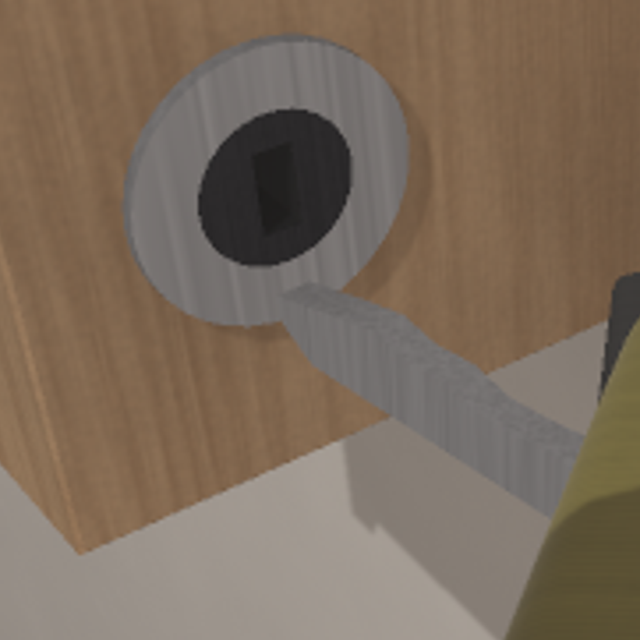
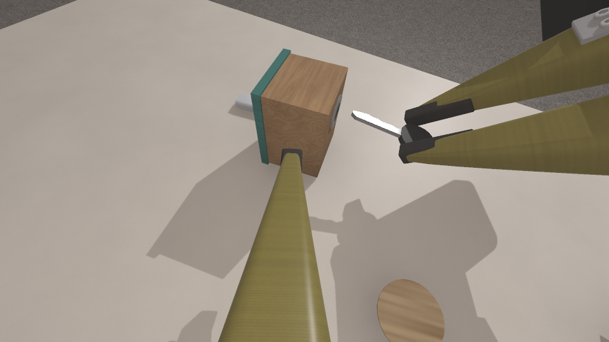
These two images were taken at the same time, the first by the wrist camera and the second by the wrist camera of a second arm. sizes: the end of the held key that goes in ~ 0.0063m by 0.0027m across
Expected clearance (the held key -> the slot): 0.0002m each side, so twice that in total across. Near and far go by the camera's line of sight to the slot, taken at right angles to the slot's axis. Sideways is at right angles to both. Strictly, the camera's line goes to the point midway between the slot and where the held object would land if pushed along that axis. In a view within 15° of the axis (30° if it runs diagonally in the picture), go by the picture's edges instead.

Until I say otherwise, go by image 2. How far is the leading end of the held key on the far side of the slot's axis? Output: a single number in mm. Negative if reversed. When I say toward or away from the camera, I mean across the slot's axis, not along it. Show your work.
Image 2: tip at x=352, y=112, slot at x=337, y=112
Image 1: tip at x=294, y=300, slot at x=277, y=189
Let g be the gap along the axis, d the offset away from image 2's camera, and s the offset downward in image 2
s ≈ -1.9 mm
In image 2 it looks 9.1 mm out along the axis: 1.0 g + 0.08 d = 9.1
In image 1 it looks 5.0 mm across the axis (down is positive): -0.97 d - 0.23 s = 5.0
Solving: g = 9.5 mm, d = -4.7 mm
Final answer: -4.7

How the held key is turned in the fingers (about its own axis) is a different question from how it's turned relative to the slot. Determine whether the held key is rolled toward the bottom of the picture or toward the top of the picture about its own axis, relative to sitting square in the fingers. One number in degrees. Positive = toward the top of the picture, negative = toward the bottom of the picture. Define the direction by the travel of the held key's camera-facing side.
3

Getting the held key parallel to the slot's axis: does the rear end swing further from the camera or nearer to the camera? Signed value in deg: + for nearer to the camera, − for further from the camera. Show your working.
If it were straight, the held key would be seen about 89° from end-on
It's seen about 95° from end-on
Its rear end leans 95 - 89 = 6° further from the camera, so its tip points nearer to the camera
Final answer: 6
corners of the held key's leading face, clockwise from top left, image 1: x=277, y=296, x=309, y=281, x=311, y=304, x=279, y=319
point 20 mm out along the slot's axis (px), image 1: x=435, y=323
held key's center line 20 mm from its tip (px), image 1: x=501, y=429
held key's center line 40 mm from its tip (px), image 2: x=411, y=137
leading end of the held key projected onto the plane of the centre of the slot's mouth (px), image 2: x=337, y=108
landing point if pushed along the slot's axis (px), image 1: x=224, y=236

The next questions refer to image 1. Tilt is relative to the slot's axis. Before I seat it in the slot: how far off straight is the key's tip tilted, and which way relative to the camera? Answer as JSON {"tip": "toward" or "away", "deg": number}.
{"tip": "toward", "deg": 5}

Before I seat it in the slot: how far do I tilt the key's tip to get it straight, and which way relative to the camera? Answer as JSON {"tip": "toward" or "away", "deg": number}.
{"tip": "away", "deg": 5}
